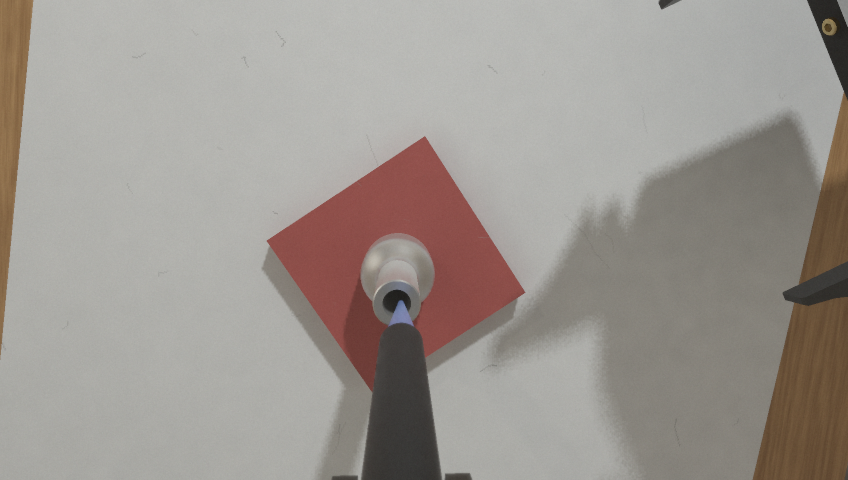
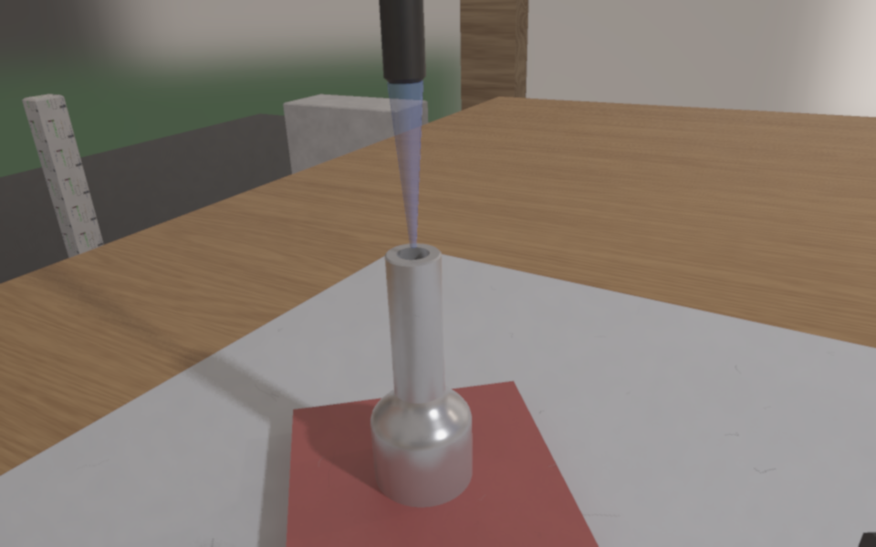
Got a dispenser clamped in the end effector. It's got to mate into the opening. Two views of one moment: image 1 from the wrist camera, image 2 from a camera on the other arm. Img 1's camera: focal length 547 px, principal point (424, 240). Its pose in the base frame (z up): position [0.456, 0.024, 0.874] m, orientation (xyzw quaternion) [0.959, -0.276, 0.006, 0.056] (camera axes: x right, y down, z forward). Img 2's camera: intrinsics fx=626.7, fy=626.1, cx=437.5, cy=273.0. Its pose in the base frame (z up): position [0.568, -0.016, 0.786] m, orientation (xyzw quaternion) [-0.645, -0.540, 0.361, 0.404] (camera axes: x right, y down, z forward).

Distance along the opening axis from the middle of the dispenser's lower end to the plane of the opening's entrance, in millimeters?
2.1 mm
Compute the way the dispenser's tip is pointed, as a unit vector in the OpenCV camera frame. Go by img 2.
[0.03, 0.91, 0.41]
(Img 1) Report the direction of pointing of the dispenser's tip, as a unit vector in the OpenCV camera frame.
[-0.04, -0.10, 0.99]
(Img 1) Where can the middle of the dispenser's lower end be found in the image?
(401, 302)
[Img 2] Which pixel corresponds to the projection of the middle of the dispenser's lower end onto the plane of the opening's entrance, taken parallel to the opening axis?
(413, 255)
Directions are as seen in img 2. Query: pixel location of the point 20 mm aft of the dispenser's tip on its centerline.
(408, 158)
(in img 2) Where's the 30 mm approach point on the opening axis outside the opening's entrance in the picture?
(406, 119)
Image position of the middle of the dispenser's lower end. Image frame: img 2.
(413, 246)
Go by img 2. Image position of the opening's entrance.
(413, 253)
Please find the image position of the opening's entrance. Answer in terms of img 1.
(396, 303)
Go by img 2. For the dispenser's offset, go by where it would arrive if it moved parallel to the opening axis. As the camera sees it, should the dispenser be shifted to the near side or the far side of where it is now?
the far side
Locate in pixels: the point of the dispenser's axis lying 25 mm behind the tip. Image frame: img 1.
(401, 328)
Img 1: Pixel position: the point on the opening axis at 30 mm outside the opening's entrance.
(395, 335)
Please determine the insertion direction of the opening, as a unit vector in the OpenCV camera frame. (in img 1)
[-0.04, -0.10, 0.99]
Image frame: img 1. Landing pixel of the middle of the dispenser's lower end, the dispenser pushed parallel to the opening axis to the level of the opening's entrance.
(400, 301)
